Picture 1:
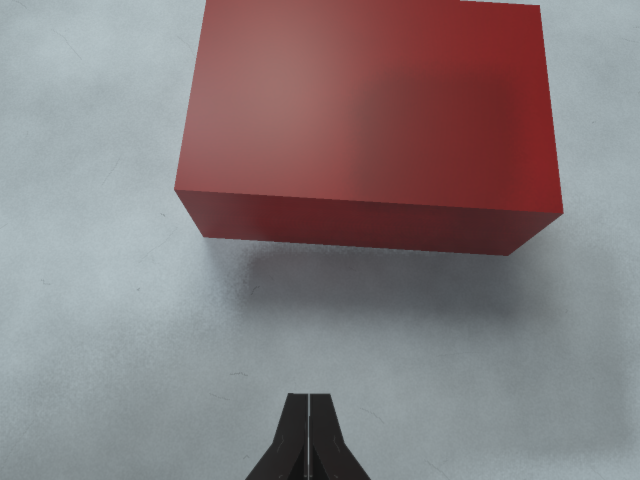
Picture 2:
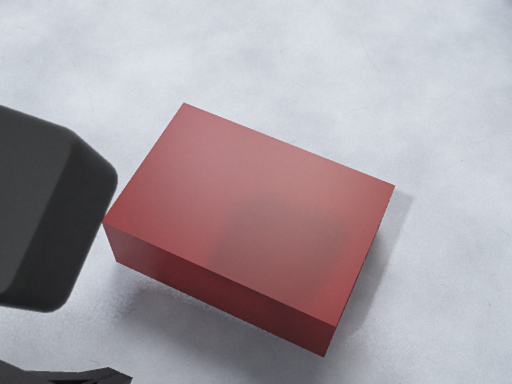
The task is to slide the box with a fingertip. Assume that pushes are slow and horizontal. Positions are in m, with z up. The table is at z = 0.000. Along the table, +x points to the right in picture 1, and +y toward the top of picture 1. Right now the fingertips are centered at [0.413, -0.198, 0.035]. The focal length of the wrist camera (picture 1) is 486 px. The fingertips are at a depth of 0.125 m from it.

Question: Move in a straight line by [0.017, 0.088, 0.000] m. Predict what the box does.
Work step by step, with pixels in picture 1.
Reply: The push goes from [308, 430] to [364, 132].
In picture 1, it goes mostly up.
The center of mass is at [364, 126]. Projected to the push's height, it's at [369, 102].
The push's line passes through the center of mass.
Pushing up, through the center of mass, slides it with almost no turn.
Answer: It slides along with almost no turn.
